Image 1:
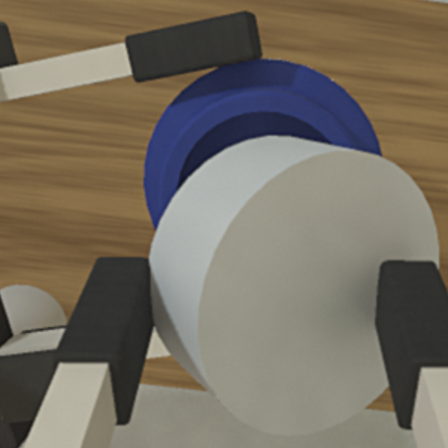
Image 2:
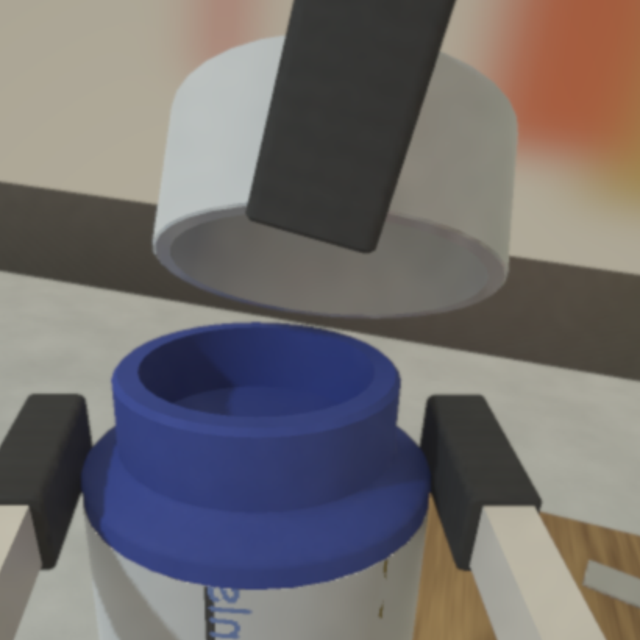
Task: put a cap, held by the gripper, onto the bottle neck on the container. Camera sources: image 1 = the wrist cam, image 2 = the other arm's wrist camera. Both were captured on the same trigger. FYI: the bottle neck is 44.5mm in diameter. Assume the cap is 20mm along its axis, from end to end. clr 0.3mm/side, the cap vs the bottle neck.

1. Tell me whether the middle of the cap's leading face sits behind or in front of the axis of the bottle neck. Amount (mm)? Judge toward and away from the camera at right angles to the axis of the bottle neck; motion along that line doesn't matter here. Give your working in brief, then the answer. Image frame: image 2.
Image 2: leading end at [324, 274], bottle neck at [256, 365]
Image 1: leading end at [267, 266], bottle neck at [263, 199]
Let g be the gap along the axis, d the offset away from image 2's camera, and s the offset to the right in image 2
s ≈ 10.0 mm
In image 2 it looks 13.2 mm out along the axis: 0.93 g + 0.37 d - 0.02 s = 13.2
In image 1 it looks 1.2 mm across the axis (right is positive): 0.99 d + 0.16 s = 1.2
Solving: g = 14.6 mm, d = -0.4 mm
So: 0.4 mm in front

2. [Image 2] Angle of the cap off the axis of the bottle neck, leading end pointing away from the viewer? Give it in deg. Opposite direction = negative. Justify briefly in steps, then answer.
If it were straight, the cap would be seen about 76° from end-on
It's seen about 107° from end-on
Its tail end leans 107 - 76 = 31° away from the viewer, so its leading end points toward the viewer
So: -31

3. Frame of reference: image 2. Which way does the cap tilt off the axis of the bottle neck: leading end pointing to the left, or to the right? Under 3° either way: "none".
Left
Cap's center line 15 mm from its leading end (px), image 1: [313, 290]
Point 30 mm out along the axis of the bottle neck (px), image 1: [262, 237]
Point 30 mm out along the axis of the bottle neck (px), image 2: [256, 161]
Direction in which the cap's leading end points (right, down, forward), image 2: [-0.11, 0.99, -0.12]
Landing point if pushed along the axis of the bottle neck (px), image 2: [320, 367]
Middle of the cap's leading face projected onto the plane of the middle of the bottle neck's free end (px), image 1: [267, 245]
